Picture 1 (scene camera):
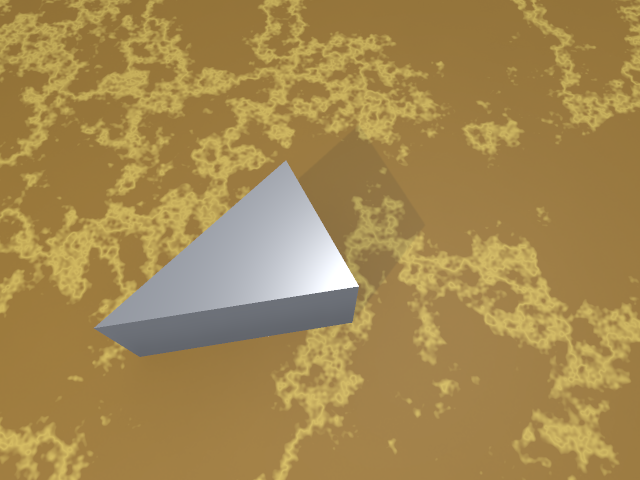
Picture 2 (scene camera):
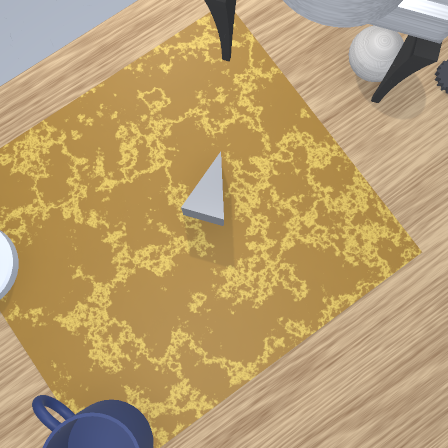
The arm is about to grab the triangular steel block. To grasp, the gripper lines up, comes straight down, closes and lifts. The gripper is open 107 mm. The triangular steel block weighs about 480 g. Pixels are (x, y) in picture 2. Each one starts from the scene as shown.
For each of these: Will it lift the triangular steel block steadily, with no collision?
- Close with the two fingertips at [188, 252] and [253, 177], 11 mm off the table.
No
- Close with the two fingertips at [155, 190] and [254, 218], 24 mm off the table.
Yes
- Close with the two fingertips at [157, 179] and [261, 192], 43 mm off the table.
No
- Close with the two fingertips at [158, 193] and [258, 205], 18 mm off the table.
Yes
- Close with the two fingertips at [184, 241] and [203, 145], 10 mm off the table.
No
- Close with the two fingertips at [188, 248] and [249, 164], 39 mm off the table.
No
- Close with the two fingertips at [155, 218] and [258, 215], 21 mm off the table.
No
